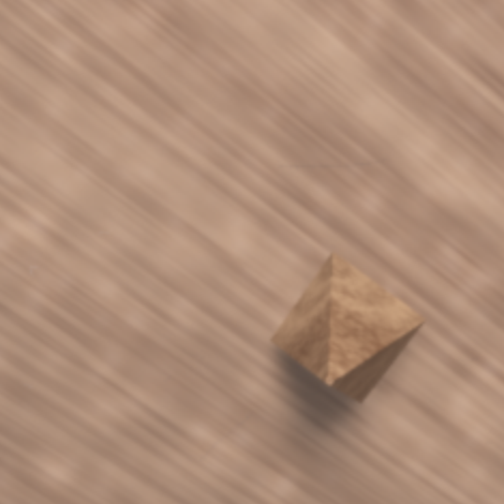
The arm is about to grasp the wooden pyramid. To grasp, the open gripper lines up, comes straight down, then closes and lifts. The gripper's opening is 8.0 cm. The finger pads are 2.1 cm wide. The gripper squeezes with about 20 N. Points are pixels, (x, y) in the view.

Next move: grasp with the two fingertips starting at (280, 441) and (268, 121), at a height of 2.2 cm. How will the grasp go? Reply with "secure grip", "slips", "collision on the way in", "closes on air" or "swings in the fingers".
slips
